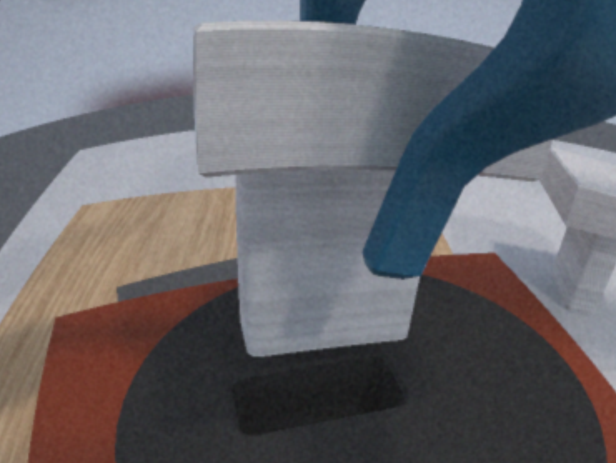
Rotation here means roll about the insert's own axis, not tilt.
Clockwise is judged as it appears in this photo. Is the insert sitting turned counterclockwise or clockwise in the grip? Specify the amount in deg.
2° clockwise

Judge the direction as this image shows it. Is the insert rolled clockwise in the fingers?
Yes

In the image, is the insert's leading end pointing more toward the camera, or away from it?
Away

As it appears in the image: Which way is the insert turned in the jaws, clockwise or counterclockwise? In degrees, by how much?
2° clockwise

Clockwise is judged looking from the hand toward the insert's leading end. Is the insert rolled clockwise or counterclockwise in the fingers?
Clockwise
